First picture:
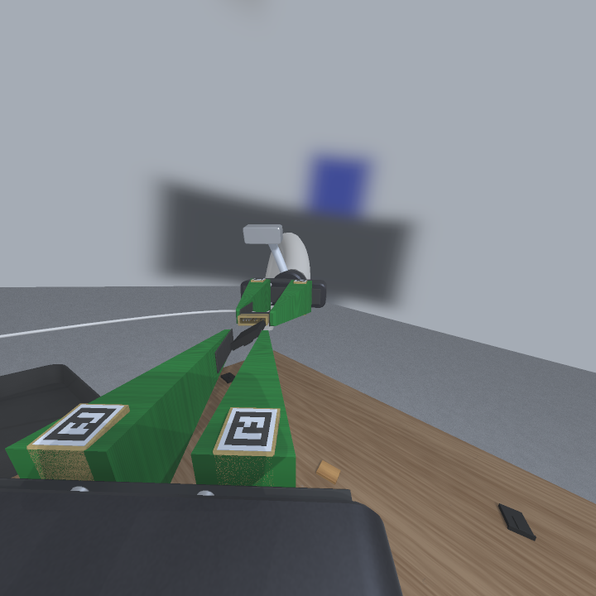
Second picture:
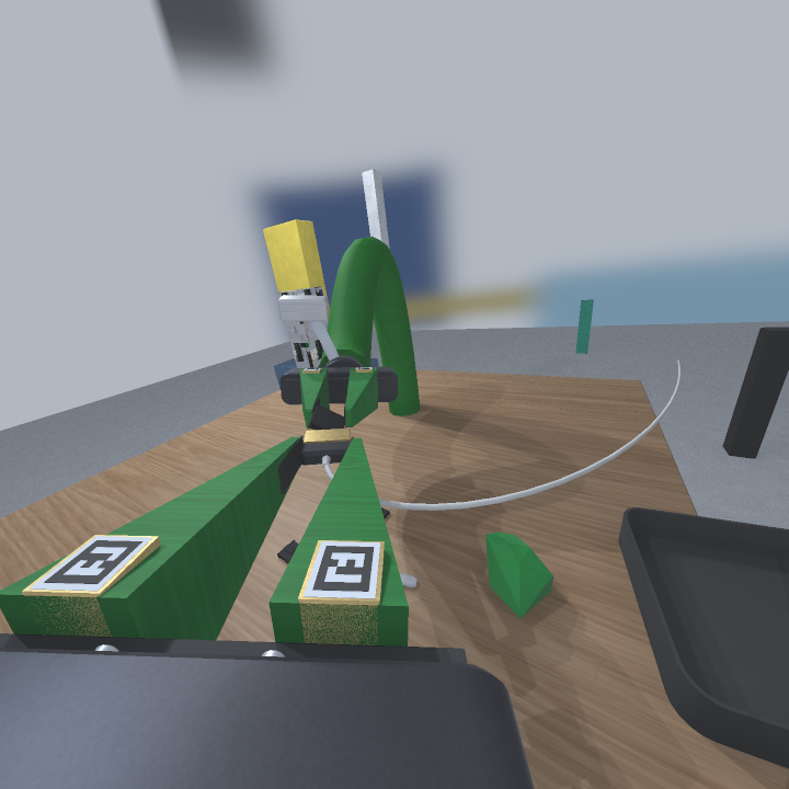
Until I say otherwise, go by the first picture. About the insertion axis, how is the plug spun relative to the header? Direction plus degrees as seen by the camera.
CCW 31°

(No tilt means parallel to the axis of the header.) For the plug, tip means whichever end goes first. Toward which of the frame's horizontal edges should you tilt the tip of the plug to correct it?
Toward the bottom edge

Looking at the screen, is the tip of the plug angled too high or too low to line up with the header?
Too high

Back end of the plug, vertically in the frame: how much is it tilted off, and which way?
3°, down

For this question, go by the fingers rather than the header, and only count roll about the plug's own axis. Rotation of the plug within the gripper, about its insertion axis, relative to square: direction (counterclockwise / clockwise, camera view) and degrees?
counterclockwise, 31°

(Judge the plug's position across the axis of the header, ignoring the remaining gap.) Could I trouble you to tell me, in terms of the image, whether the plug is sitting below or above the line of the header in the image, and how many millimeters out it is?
Below, 4 mm

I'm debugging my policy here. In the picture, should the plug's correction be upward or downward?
Upward

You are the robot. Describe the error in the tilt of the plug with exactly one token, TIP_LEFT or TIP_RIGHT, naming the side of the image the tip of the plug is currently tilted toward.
TIP_RIGHT

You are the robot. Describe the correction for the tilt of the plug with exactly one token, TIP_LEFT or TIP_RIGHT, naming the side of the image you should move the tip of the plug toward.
TIP_LEFT

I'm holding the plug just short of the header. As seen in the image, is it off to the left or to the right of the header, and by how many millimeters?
To the right, 3 mm

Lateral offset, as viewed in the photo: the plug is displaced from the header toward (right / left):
Right

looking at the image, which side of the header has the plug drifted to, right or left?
right
